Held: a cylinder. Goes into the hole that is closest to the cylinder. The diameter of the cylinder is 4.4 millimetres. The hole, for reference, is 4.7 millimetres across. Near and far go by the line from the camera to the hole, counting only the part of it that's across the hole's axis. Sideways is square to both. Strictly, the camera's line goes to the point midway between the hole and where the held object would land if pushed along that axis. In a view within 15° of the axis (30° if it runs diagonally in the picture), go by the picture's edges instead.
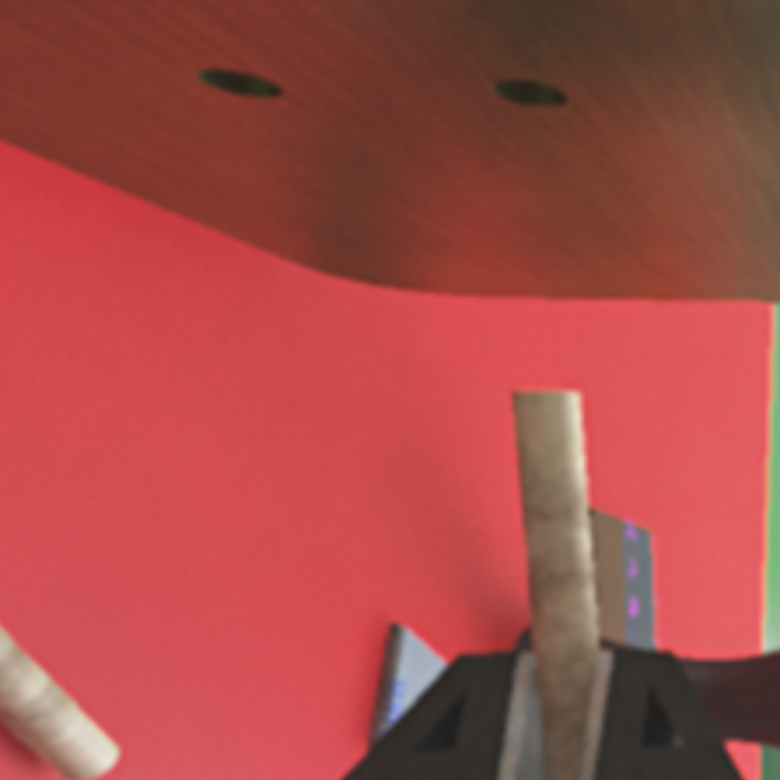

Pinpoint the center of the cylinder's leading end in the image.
(544, 393)
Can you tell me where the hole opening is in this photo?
(530, 93)
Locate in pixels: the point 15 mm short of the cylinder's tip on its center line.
(562, 606)
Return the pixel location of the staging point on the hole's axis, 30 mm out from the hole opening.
(565, 531)
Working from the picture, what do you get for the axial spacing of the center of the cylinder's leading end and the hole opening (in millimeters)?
20
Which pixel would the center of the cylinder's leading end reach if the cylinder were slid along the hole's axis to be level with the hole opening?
(518, 80)
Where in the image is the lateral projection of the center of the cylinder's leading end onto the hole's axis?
(554, 397)
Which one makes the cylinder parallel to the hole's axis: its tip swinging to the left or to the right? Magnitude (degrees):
0 degrees
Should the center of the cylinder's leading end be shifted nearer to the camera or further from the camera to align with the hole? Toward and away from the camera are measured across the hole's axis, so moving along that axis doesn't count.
Further
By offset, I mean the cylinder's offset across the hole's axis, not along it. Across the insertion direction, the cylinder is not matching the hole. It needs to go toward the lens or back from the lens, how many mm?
Back from the lens, 2 mm.
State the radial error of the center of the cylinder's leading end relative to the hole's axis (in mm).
2
